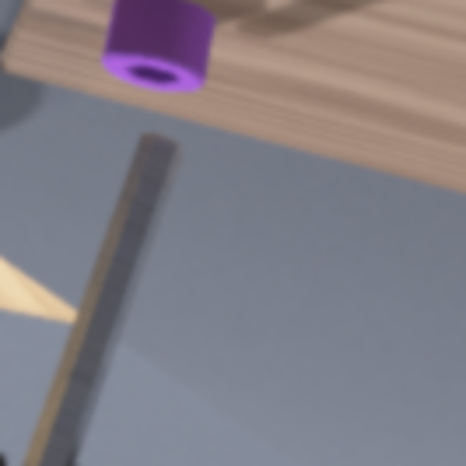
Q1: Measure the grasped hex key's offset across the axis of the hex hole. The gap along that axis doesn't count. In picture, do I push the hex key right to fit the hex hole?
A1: No

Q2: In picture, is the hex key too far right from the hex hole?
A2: Yes

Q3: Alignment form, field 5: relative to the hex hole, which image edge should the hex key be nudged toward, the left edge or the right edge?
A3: Left edge

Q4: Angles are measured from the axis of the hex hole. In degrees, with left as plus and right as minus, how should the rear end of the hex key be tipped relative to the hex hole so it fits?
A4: -9°

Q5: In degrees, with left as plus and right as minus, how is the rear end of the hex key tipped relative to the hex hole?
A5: +9°

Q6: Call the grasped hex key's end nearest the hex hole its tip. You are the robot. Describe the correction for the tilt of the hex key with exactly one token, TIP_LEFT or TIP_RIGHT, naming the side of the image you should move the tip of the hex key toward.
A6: TIP_LEFT

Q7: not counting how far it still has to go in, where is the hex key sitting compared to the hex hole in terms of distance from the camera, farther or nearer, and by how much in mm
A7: farther, 11.7 mm
